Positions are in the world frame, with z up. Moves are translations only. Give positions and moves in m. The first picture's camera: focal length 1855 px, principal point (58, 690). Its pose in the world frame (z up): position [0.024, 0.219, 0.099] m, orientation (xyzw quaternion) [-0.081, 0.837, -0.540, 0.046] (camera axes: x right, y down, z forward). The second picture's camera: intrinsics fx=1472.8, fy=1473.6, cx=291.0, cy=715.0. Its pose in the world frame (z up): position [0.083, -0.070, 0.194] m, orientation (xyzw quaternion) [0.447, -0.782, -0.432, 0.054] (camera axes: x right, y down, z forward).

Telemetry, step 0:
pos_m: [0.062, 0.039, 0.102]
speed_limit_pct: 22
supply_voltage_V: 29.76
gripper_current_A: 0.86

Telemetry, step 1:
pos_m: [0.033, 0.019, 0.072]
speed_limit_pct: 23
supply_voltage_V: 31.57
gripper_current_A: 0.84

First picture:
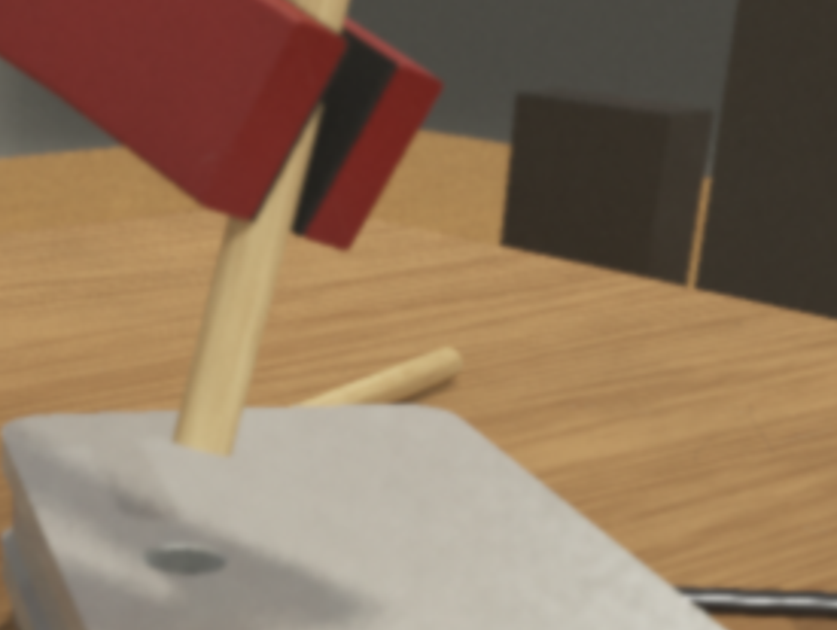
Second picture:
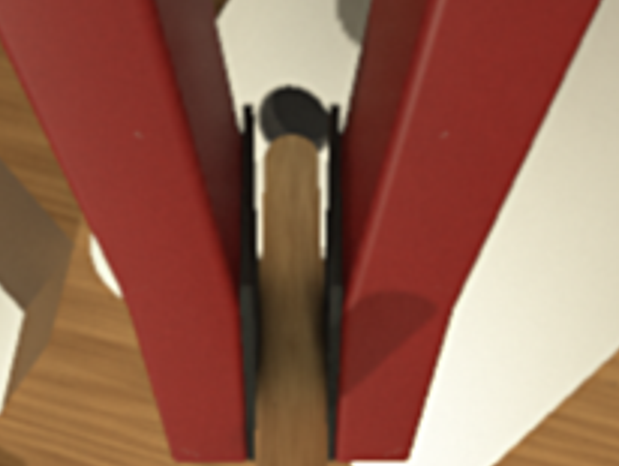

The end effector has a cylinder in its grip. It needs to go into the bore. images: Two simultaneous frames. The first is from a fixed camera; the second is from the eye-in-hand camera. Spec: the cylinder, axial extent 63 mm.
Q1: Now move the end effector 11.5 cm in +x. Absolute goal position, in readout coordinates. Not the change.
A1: [0.148, 0.019, 0.072]
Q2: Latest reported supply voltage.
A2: 31.57 V
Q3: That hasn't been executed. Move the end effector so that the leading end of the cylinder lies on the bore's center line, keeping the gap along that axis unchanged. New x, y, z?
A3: [0.034, 0.023, 0.072]
